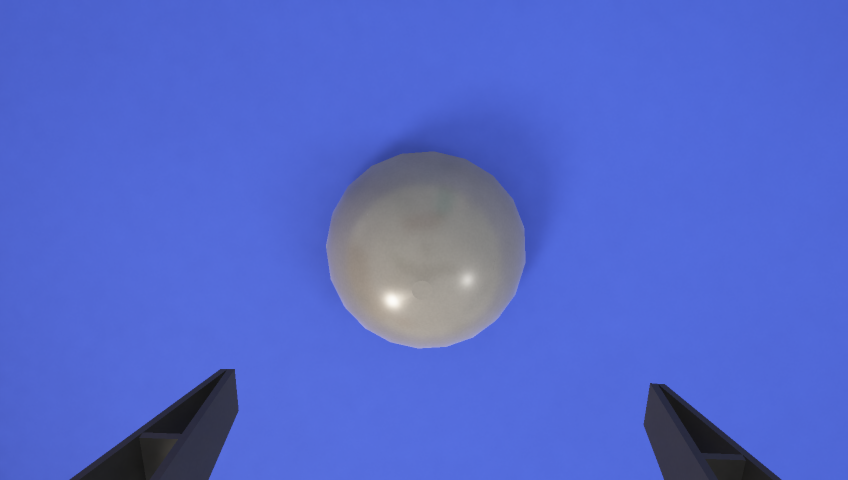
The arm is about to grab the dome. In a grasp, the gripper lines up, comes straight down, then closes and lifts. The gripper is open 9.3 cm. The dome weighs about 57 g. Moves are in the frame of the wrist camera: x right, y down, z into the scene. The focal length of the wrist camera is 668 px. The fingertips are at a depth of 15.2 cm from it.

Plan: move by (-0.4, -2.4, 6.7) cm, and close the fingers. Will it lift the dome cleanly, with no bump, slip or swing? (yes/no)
no

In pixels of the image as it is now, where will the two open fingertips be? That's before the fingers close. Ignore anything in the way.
(283, 271) and (567, 280)

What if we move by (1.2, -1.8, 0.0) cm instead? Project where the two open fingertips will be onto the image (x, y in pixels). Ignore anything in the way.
(290, 311) and (701, 324)

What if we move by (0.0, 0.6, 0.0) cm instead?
(236, 417) and (646, 432)

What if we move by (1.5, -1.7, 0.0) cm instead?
(302, 314) and (714, 327)
